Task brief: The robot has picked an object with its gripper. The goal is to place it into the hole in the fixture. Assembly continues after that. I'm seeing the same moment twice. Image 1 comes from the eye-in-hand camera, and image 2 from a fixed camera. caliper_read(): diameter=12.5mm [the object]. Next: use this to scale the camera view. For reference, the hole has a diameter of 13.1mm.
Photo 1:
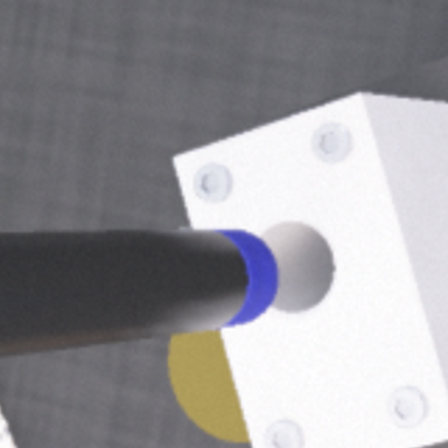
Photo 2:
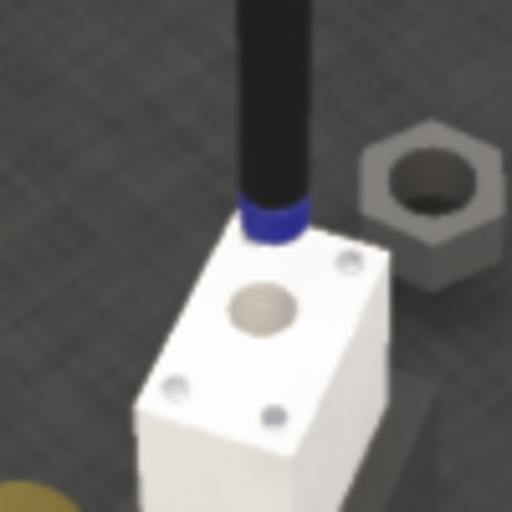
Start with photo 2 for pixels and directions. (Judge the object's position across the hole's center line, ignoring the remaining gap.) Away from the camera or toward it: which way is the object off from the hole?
toward

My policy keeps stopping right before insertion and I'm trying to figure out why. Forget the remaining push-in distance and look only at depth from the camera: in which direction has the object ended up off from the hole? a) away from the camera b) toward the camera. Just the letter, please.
b

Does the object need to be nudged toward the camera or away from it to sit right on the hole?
Away from it

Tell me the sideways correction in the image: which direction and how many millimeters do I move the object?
Left, 2.6 mm

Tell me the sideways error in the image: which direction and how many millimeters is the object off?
Right, 2.6 mm

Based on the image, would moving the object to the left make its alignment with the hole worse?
No
